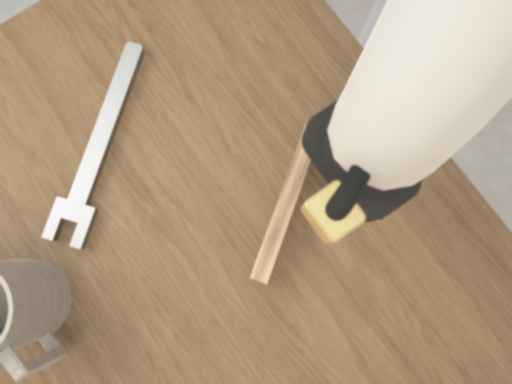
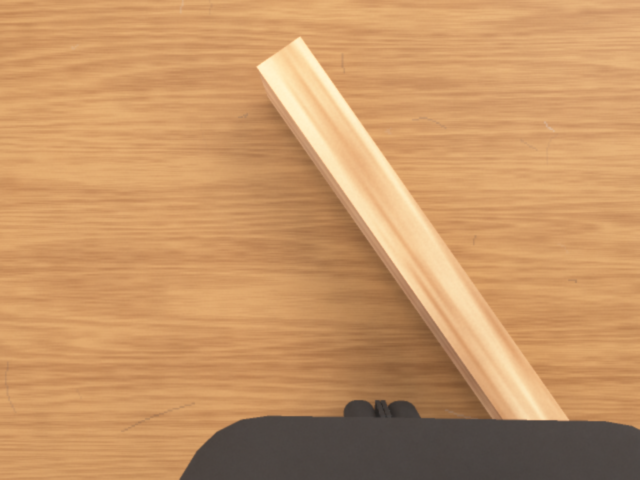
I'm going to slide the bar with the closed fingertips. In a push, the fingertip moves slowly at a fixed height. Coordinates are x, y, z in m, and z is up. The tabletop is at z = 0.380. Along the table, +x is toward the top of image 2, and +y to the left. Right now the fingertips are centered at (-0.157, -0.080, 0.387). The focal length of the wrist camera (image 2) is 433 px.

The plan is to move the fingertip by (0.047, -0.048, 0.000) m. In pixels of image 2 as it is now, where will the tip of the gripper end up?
(505, 288)

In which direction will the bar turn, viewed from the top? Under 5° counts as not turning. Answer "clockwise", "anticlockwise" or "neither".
anticlockwise

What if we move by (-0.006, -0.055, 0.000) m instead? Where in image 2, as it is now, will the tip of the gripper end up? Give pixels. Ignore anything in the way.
(525, 429)
